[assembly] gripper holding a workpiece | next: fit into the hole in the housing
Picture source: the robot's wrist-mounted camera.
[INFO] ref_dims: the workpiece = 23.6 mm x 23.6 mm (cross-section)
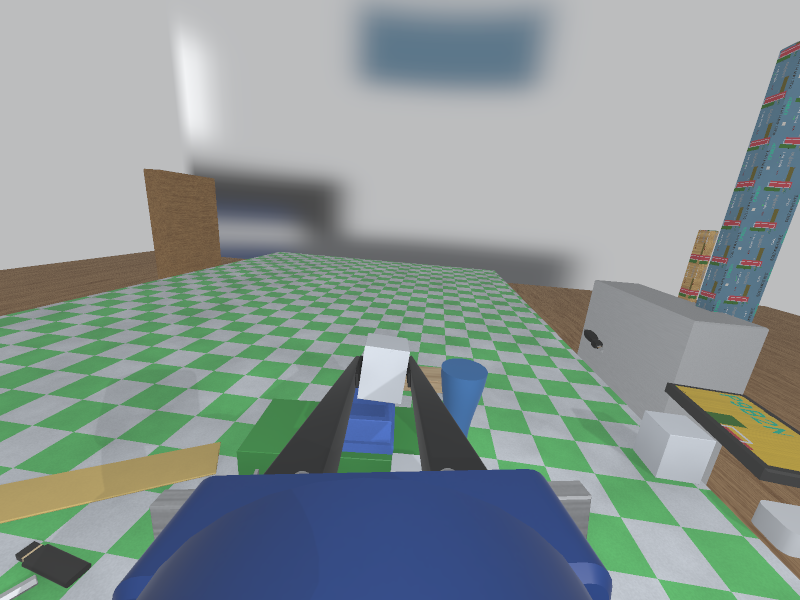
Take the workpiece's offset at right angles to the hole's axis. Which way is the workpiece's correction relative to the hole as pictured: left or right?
Left

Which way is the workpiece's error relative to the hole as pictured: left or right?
Right

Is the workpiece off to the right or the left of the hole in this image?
The right

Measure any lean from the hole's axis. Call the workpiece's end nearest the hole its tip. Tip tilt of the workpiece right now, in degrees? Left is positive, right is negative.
+6°

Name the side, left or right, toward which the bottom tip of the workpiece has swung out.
left

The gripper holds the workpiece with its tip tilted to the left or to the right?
The tip is tilted to the left.

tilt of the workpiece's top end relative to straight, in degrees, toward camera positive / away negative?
-5°
